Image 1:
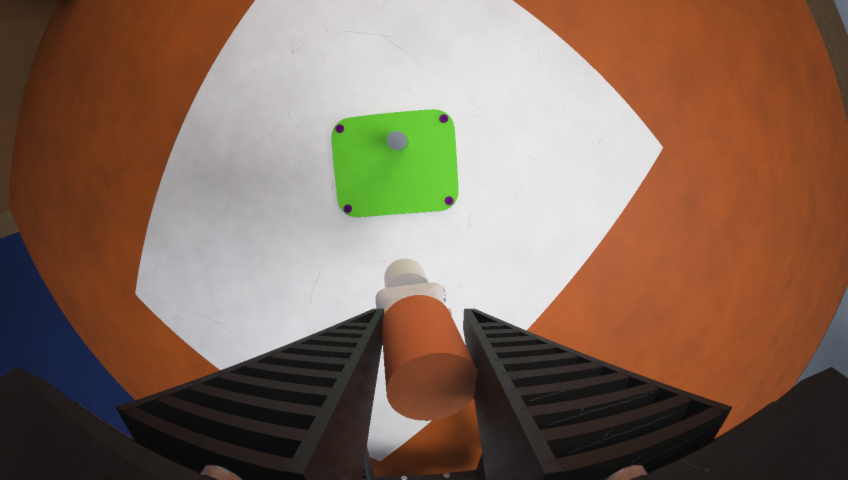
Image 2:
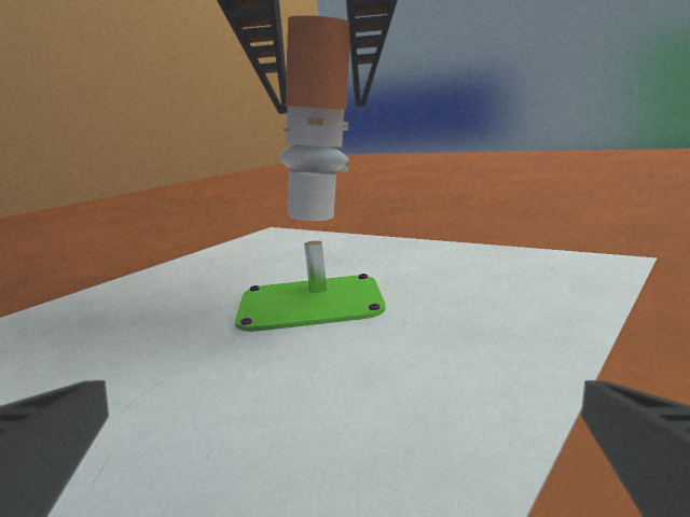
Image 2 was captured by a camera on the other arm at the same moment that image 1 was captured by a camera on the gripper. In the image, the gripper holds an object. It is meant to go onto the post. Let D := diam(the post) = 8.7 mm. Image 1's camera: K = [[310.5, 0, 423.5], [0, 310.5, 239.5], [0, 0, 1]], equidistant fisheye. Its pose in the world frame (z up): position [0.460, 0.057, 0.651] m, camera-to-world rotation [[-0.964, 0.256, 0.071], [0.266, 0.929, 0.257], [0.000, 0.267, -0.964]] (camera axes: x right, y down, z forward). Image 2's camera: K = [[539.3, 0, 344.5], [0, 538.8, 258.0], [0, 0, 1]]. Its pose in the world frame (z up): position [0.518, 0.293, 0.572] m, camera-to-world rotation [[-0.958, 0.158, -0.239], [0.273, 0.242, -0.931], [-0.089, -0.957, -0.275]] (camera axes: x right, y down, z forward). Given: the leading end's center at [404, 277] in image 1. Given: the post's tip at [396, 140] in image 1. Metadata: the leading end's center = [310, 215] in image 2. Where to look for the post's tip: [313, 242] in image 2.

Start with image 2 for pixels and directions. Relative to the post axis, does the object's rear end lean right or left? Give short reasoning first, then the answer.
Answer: Leading end at [310, 215]
50 mm back along its center line: [317, 72]
If it were straight, that would be at [294, 72]
The difference has a component of 22.4 px right
At about 2.94 px/mm, that's 22.4 / 2.94 = 7.6 mm
Its rear end leans asin(7.6 / 50) = 9° that way, so its leading end points left
Answer: Right
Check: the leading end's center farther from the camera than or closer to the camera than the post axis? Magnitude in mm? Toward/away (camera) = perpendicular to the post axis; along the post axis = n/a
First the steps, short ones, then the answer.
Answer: Leading end at [310, 215], post at [313, 242]
Gap along the axis ≈ 24.2 mm
Pushed straight on, it lands at [317, 278]
Its miss has a component of 35.2 px closer to the camera
Scale that way ≈ 0.63 px/mm
Offset = 35.2 / 0.63 = 55.9 mm
Answer: 55.9 mm closer
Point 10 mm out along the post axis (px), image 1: [394, 139]
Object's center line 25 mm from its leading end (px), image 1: [411, 305]
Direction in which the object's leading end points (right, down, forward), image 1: [-0.15, -0.27, 0.95]
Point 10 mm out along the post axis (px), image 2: [310, 222]
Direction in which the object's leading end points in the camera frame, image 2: [-0.06, 0.96, 0.28]
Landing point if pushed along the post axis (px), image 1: [407, 258]
